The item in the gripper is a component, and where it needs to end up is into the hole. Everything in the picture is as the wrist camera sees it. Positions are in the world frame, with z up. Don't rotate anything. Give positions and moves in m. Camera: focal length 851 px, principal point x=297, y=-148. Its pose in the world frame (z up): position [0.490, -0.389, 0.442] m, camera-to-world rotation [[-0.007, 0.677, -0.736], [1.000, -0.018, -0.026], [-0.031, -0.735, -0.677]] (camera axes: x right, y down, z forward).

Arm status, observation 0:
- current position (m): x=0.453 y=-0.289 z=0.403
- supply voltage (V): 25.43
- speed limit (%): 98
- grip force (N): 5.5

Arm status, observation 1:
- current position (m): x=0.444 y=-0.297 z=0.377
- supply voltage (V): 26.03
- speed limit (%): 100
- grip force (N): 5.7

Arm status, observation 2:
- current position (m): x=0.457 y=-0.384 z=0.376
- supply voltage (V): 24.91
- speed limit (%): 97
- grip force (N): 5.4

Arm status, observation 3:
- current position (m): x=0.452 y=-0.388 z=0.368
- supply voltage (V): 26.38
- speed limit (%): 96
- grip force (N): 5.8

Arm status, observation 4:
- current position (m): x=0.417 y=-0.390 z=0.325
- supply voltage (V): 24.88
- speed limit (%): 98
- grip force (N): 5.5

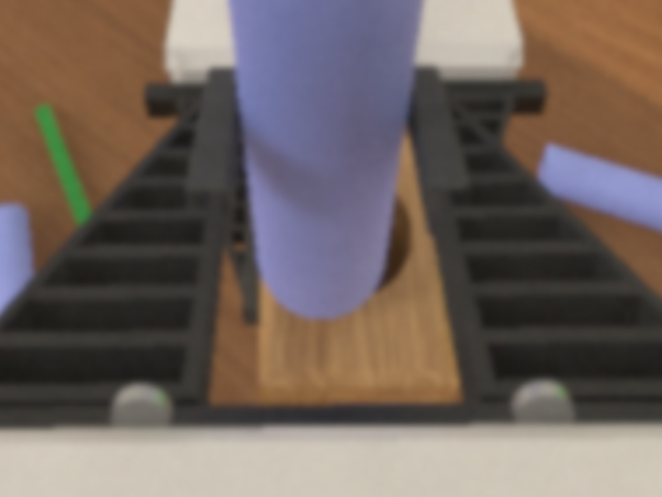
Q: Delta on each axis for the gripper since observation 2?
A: x=-0.040 y=-0.006 z=-0.051
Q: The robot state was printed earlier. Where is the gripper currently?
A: x=0.417 y=-0.390 z=0.325
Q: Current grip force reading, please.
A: 5.5 N
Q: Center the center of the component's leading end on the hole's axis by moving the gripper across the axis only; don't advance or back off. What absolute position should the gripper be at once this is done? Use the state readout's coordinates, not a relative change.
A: x=0.411 y=-0.384 z=0.325
